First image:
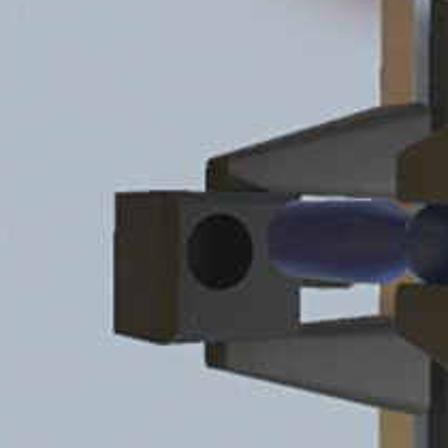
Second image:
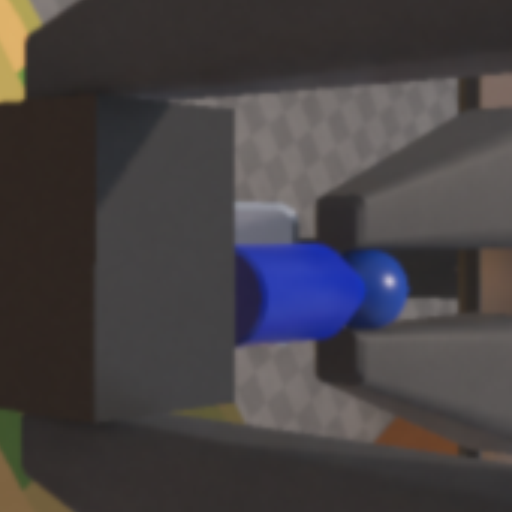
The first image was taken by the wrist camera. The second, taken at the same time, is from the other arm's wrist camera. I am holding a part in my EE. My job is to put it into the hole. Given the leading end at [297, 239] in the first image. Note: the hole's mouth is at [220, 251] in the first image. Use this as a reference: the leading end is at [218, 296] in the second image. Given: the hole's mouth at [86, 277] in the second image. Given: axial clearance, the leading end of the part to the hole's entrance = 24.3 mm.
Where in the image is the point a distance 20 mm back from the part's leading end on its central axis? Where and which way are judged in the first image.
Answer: [377, 241]
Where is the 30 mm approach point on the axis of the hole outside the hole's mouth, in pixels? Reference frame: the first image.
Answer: [317, 257]
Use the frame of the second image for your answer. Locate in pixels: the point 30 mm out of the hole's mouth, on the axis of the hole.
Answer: [245, 271]
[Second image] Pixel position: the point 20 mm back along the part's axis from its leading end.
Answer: [309, 291]
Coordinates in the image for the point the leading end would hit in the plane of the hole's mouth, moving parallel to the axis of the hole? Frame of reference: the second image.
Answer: [86, 303]
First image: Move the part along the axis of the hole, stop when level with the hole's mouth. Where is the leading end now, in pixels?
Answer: [221, 236]
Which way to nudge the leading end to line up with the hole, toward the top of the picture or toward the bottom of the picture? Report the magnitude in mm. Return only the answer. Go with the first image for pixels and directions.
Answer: 3 mm down
